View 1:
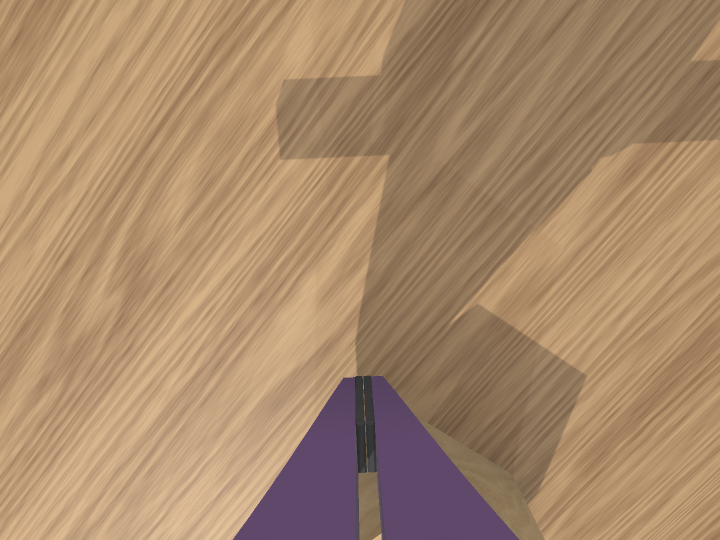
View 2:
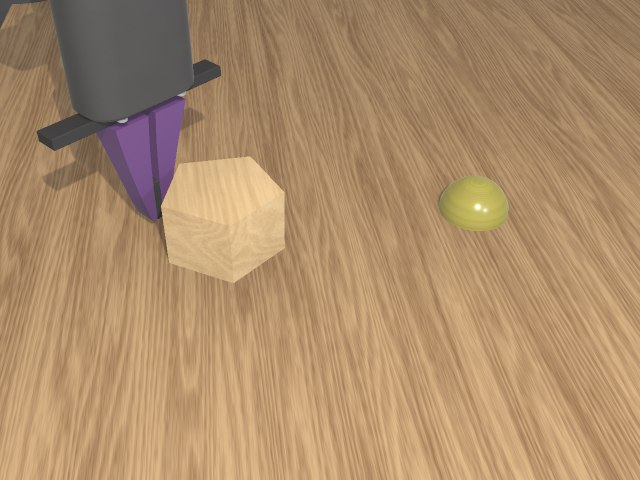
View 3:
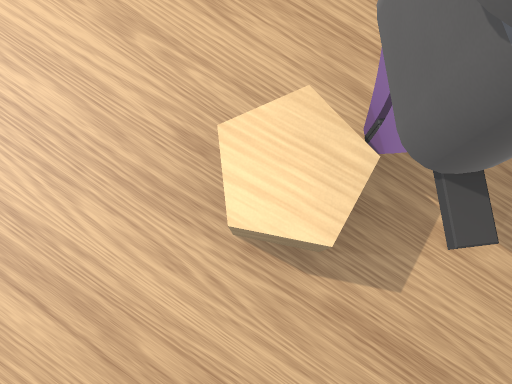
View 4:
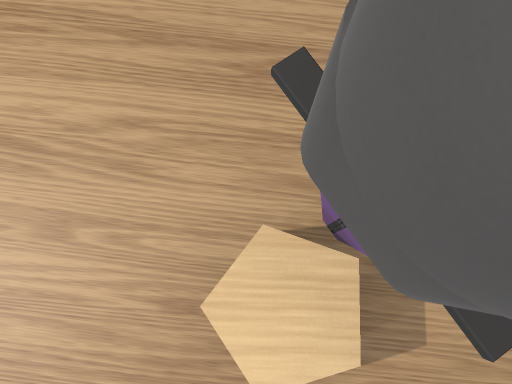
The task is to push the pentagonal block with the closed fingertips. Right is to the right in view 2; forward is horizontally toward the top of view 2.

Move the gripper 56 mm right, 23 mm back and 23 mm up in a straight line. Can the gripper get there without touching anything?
No
